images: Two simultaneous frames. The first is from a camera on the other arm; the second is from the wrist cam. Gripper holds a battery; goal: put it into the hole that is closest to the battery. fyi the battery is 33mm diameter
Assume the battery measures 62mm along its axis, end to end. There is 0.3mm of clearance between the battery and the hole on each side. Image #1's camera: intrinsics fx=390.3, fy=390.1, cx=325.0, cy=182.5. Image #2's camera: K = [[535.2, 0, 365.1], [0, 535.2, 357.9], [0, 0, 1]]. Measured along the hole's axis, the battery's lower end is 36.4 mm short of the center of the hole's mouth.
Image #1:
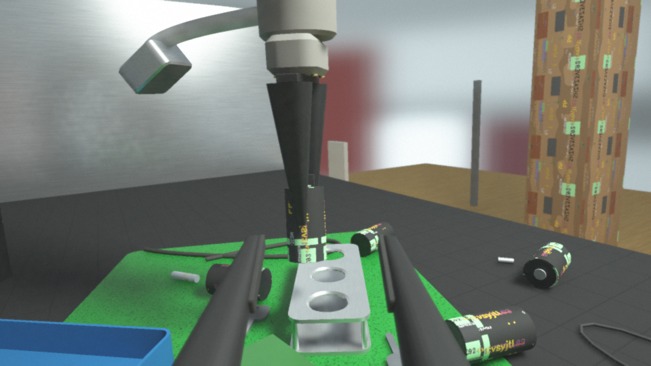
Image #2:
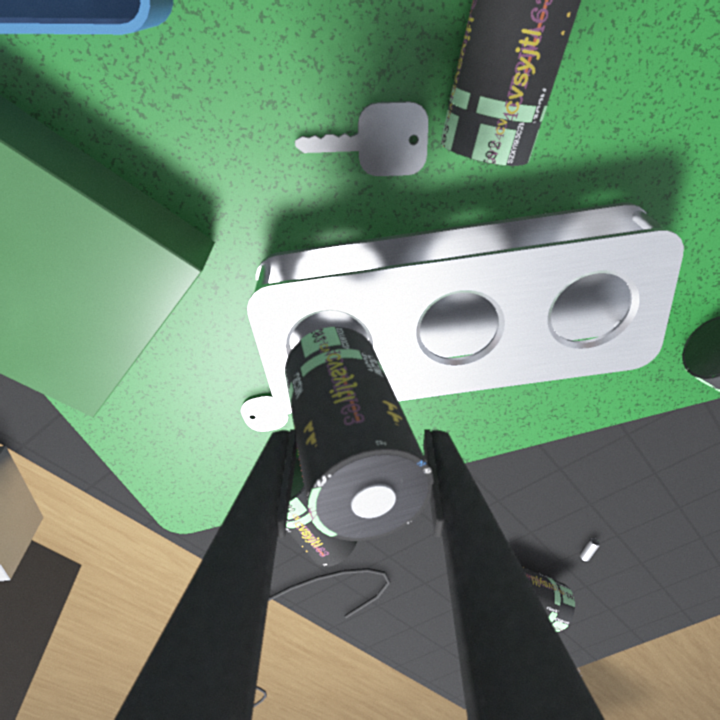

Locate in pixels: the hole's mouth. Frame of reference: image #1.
[328, 300]
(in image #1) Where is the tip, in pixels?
[307, 259]
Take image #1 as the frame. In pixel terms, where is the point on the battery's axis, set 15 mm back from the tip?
[306, 241]
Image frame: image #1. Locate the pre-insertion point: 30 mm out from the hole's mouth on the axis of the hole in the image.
[326, 267]
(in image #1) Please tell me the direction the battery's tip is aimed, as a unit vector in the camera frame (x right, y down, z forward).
[0.05, 1.00, 0.00]
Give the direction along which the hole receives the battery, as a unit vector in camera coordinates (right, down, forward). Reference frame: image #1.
[0.04, 0.98, 0.18]
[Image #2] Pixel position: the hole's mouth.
[329, 347]
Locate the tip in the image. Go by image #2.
[331, 367]
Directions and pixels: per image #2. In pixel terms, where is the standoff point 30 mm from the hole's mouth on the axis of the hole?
[329, 392]
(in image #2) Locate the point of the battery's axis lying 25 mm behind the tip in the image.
[345, 411]
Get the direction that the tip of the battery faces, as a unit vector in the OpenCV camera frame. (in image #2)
[-0.23, -0.54, 0.81]
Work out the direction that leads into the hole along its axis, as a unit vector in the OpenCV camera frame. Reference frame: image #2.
[-0.05, -0.58, 0.81]
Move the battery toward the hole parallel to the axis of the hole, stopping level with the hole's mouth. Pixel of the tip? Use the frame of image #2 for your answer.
[331, 314]
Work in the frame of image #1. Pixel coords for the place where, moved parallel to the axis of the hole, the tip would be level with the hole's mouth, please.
[309, 299]
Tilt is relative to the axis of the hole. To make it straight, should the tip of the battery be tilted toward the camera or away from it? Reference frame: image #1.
The tip should be tilted 11° away from the camera.
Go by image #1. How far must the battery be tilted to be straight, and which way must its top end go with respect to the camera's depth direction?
11 degrees, top end toward the camera
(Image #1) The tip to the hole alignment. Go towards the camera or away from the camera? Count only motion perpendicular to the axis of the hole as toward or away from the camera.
Towards
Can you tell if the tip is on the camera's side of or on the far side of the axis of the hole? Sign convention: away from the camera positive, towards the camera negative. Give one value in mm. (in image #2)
-16.4
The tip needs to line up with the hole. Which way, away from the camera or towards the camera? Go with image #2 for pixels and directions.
Away
